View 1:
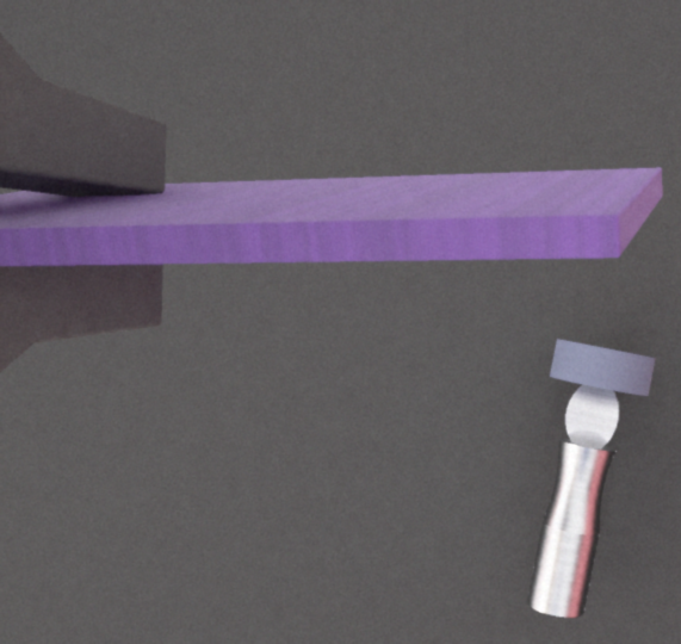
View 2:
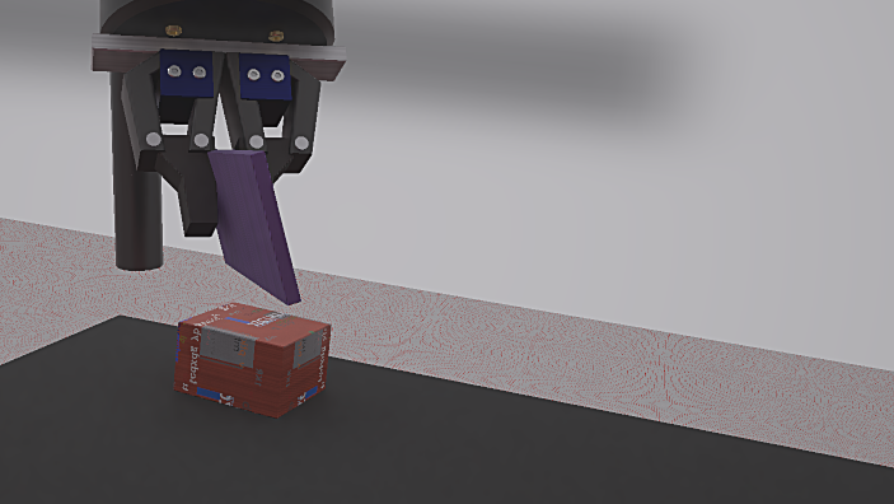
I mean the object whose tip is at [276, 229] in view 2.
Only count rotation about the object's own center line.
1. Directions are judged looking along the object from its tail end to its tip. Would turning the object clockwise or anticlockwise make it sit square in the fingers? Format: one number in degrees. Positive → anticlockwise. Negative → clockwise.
15.1
